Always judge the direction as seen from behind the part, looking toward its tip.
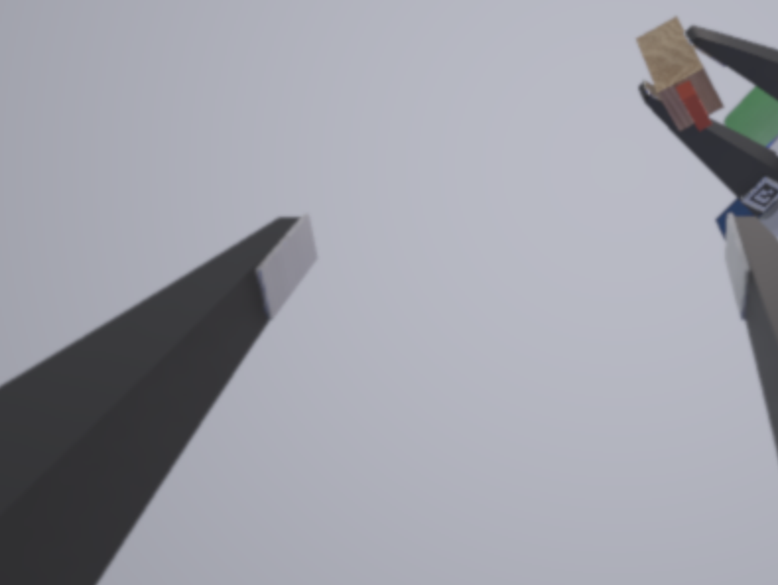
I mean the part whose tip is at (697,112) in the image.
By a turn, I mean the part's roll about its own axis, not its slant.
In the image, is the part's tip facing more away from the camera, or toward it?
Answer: Toward
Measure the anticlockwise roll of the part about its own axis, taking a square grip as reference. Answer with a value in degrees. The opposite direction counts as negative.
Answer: 24
